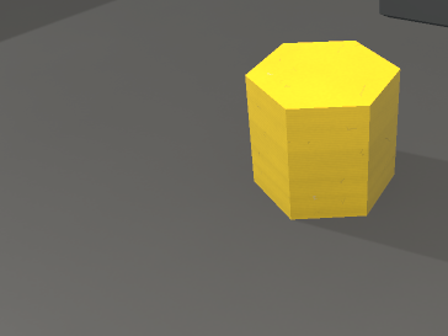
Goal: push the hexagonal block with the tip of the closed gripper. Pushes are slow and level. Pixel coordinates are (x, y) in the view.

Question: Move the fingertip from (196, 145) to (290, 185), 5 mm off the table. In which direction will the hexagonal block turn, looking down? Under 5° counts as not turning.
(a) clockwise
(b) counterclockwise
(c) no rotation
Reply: b
